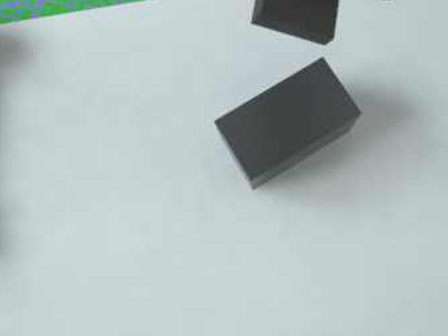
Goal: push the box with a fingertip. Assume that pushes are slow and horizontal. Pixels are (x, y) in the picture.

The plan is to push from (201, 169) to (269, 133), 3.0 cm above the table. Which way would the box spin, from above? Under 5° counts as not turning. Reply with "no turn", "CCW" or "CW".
no turn
